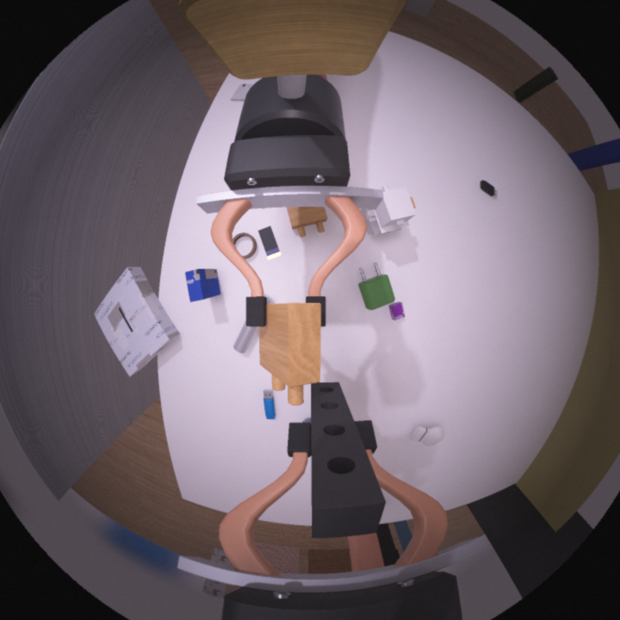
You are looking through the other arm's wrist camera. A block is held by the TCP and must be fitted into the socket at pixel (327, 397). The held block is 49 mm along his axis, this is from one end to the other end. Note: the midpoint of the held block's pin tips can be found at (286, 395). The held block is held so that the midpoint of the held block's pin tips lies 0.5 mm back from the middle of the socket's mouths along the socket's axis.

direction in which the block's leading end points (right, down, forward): [0.00, 1.00, 0.01]
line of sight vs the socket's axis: 67°
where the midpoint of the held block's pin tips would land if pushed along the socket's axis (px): (286, 396)
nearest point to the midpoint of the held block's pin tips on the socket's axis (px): (327, 396)

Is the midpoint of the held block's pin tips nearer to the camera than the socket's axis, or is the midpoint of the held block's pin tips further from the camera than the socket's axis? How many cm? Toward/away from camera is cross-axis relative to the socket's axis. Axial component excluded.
further, 0.1 cm

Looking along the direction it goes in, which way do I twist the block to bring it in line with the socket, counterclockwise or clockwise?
Twist it 30° clockwise.

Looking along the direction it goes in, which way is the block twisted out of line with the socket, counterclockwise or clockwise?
It's twisted 30° counterclockwise out of line.

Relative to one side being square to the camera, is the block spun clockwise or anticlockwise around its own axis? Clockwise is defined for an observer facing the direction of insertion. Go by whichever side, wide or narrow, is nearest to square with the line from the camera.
anticlockwise

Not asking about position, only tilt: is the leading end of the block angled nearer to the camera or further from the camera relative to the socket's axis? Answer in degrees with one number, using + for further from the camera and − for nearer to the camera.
0

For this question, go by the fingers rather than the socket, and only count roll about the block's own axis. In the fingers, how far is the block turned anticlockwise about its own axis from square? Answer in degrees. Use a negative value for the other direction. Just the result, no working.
30

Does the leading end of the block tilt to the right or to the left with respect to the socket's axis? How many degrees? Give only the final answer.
0°
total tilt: 0°
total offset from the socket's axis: 2.2 cm
